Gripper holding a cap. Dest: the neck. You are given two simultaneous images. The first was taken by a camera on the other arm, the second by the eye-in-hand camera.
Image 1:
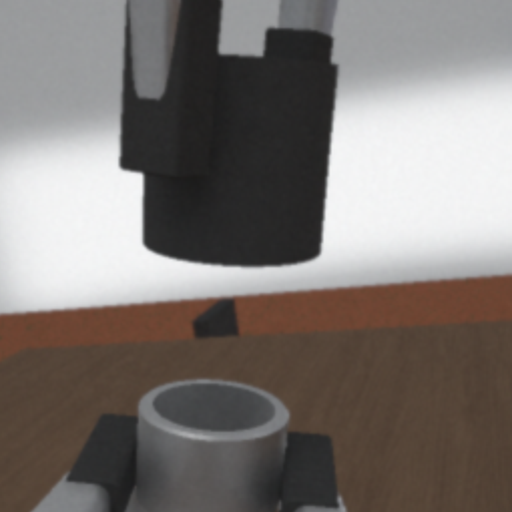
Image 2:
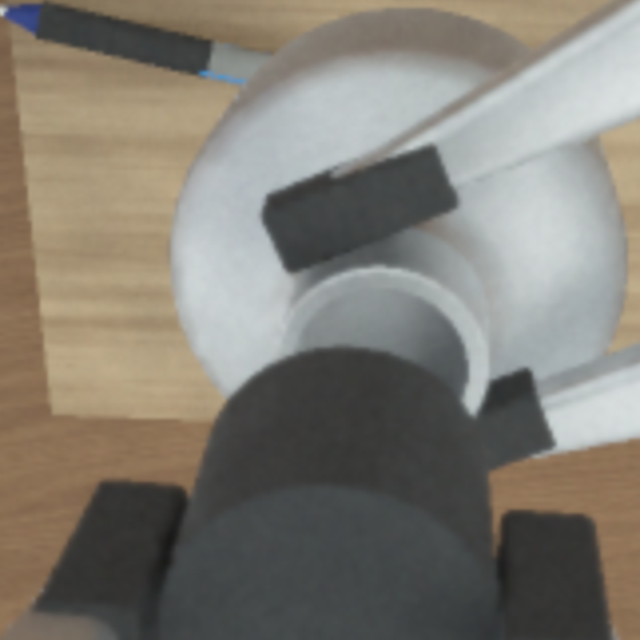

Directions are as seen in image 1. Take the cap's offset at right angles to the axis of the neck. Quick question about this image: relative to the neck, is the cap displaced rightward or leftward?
It's displaced rightward.
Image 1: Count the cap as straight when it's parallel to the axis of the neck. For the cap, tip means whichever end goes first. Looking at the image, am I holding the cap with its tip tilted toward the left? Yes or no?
No
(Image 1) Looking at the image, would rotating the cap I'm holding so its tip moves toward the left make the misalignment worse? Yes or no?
No
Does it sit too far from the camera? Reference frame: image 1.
Yes.
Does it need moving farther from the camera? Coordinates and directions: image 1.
No.
